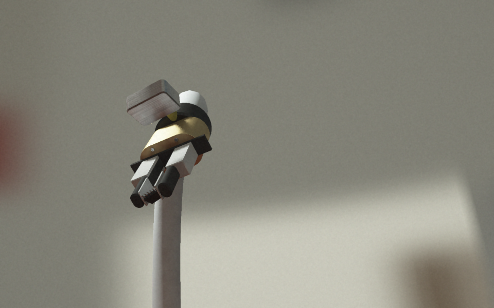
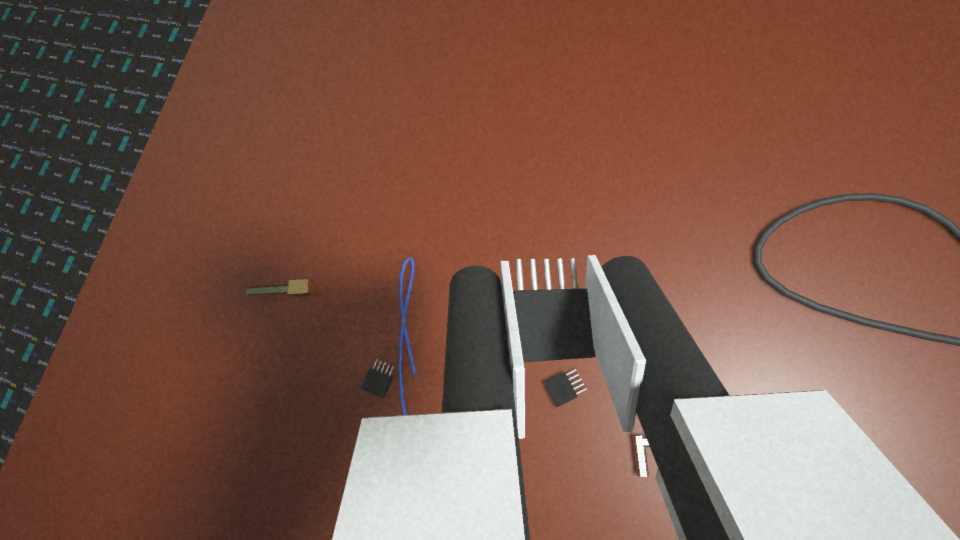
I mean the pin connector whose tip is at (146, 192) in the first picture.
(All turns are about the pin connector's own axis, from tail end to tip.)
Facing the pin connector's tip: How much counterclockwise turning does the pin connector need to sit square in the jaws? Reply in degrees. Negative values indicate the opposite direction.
-14
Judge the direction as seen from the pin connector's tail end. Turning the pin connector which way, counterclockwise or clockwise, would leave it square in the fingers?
counterclockwise
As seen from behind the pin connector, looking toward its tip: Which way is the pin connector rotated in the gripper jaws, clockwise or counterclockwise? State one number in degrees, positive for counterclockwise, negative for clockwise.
-14
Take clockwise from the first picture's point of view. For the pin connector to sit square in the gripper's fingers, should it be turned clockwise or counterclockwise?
clockwise
